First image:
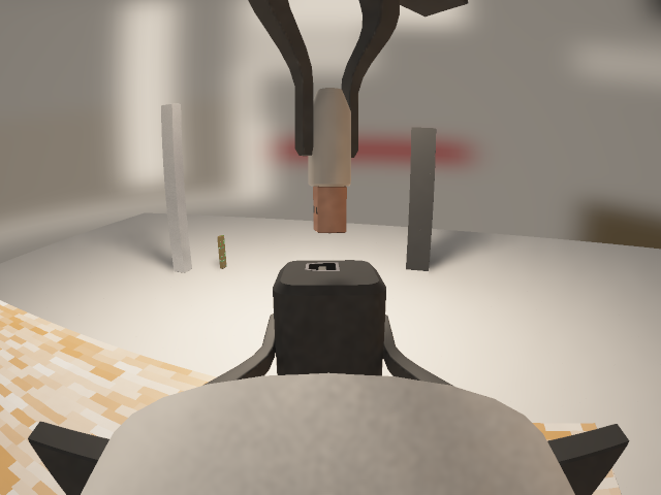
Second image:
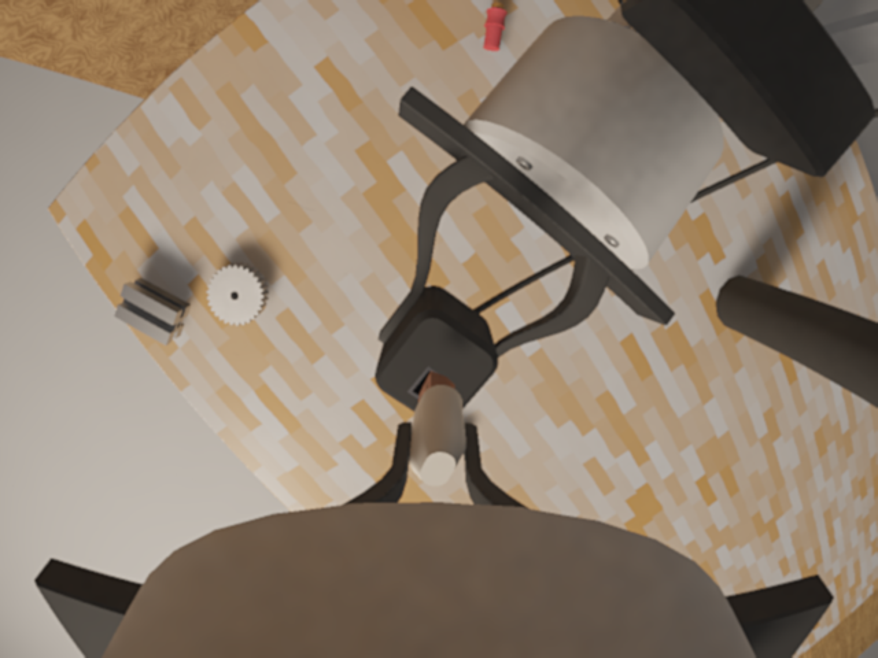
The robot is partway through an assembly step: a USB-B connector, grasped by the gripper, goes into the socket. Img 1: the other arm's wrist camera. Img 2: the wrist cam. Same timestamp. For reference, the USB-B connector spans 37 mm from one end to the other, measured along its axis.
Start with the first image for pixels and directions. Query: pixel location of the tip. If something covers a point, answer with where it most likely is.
[328, 231]

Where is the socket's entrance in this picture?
[322, 266]

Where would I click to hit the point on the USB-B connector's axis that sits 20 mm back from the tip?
[329, 155]

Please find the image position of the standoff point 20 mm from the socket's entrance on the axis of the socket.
[322, 196]

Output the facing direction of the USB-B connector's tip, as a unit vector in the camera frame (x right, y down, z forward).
[0.00, 0.98, 0.19]

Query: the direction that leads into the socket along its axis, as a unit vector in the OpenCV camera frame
[0.00, 0.98, 0.19]

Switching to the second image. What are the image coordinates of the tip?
[437, 387]

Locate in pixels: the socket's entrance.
[430, 388]

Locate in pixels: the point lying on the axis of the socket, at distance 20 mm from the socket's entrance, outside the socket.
[430, 422]

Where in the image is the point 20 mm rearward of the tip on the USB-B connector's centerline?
[437, 426]

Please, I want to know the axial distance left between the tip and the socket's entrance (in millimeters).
11.1 mm

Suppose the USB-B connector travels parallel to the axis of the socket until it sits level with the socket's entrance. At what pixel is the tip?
[437, 370]

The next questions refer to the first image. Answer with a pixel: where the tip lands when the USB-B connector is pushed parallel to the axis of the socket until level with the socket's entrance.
[328, 271]

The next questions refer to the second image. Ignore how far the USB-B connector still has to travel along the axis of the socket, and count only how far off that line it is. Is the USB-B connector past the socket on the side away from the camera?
No

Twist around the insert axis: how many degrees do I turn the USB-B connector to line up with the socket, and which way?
13°, clockwise

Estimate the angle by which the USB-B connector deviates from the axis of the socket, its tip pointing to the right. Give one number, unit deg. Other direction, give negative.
0

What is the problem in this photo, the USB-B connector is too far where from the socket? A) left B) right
B

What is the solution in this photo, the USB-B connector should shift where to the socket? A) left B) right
A
